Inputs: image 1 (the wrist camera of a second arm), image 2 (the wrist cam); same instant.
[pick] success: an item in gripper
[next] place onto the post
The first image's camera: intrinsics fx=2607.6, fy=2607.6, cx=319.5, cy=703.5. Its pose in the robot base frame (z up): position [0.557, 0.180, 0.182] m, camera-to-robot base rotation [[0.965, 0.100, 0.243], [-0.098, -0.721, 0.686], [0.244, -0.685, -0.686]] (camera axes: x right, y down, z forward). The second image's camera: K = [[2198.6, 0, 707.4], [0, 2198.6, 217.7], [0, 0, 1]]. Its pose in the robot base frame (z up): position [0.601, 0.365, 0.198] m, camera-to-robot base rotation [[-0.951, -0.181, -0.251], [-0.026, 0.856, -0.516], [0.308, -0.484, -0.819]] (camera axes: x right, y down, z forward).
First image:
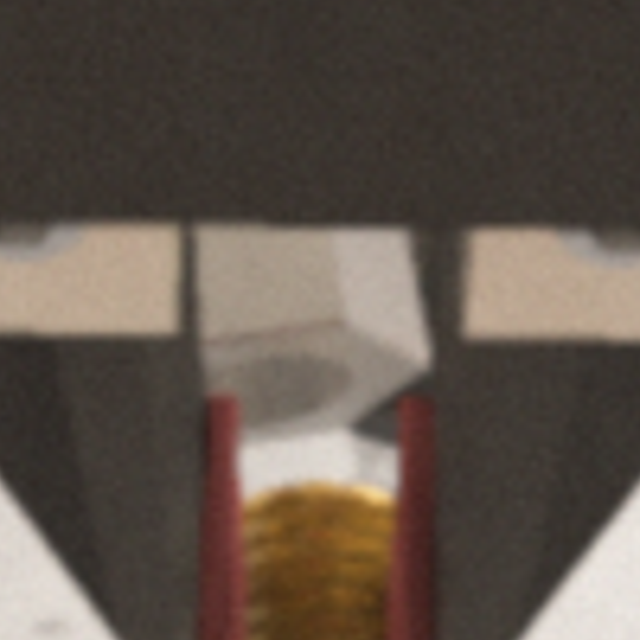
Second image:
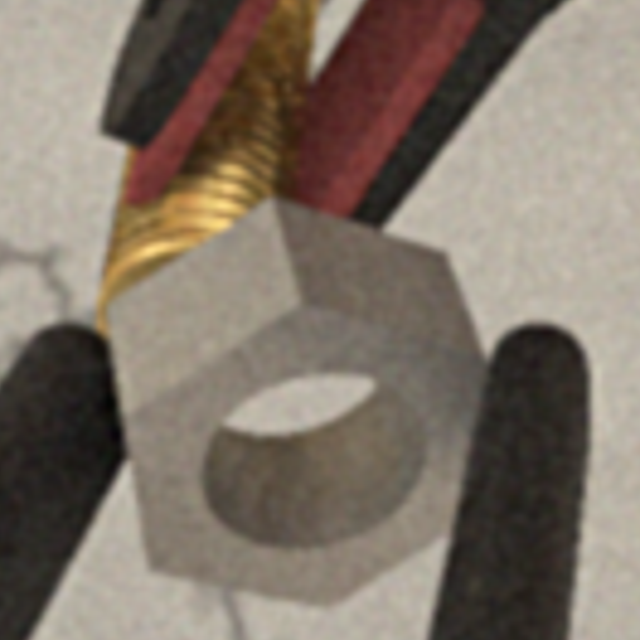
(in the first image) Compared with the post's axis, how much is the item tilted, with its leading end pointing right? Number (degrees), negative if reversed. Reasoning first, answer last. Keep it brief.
Leading end at (256, 394)
10 mm back along its center line: (231, 247)
If it were straight, that would be at (259, 254)
The difference has a component of 27.7 px left
At about 15.71 px/mm, that's 27.7 / 15.71 = 1.8 mm
Its rear end leans asin(1.8 / 10) = 10° that way, so its leading end points right
Final answer: 10
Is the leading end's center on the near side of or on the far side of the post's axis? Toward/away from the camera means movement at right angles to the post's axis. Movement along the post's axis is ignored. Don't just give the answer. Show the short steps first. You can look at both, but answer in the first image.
The first image: leading end at (256, 394), post at (320, 517)
The second image: leading end at (286, 351), post at (193, 320)
Let g be the gap along the axis, d the offset away from the first image's camera, and s the offset to the right in the first image
s ≈ -4.1 mm
In the first image it looks 7.6 mm out along the axis: 0.91 g - 0.41 d - 0.01 s = 7.6
In the second image it looks 1.2 mm out along the axis: 0.63 g + 0.74 d - 0.23 s = 1.2
Solving: g = 6.1 mm, d = -4.9 mm
Final answer: near side
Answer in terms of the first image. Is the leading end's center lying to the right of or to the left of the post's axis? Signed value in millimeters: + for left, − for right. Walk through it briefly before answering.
Leading end at (256, 394), post at (320, 517)
Gap along the axis ≈ 6.1 mm
Pushed straight on, it lands at (254, 483)
Its miss has a component of 66.2 px left
Scale that way ≈ 15.97 px/mm
Offset = 66.2 / 15.97 = 4.1 mm
Final answer: 4.1
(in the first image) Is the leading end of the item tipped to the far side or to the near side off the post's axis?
far side
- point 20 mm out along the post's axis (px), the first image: (323, 242)
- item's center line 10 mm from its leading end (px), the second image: (315, 462)
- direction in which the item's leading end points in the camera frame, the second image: [-0.31, -0.56, 0.77]
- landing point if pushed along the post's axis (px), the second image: (291, 286)
